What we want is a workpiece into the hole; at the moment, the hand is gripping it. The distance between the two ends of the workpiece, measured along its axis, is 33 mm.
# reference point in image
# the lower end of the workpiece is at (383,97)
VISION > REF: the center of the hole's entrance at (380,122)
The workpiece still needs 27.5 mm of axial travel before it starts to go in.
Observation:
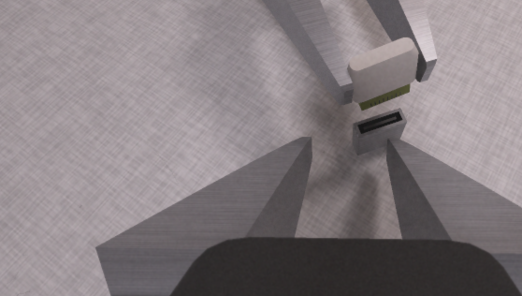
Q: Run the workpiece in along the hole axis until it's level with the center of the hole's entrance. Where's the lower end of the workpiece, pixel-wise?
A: (378,122)

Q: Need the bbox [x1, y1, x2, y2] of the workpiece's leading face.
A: [357, 83, 409, 111]

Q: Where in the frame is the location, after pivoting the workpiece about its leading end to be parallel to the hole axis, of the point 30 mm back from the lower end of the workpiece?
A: (391,59)

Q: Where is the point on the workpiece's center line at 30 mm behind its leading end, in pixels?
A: (381,58)

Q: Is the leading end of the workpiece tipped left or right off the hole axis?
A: right

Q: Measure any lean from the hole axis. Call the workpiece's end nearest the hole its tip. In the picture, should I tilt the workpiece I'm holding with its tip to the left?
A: Yes

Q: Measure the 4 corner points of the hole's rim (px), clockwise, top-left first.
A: (357,125), (398,111), (402,119), (361,134)
